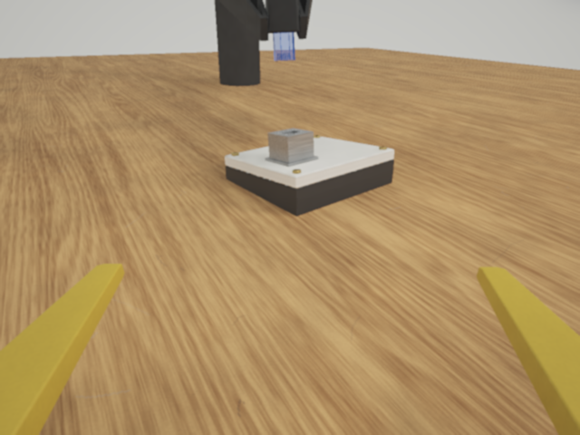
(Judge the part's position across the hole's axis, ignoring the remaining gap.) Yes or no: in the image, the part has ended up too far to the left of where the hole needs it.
Yes
